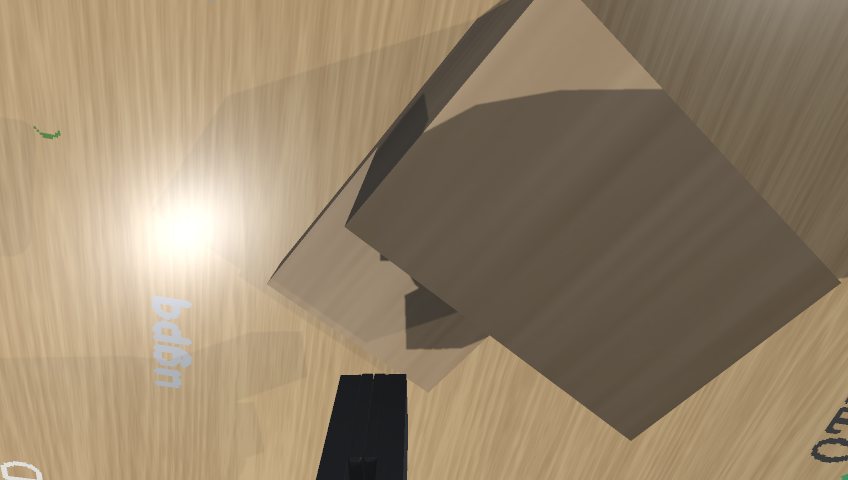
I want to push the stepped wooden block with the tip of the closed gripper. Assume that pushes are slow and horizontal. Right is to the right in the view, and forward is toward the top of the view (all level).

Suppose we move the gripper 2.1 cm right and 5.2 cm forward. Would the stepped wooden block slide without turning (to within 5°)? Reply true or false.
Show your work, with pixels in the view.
The push goes from (375, 400) to (487, 159).
In the view, it goes mostly up.
The center of mass is at (501, 209). Projected to the push's height, it's at (508, 222).
The push's line passes left of the center of mass.
Pushing up, left of the center of mass, turns it clockwise.
Answer: false
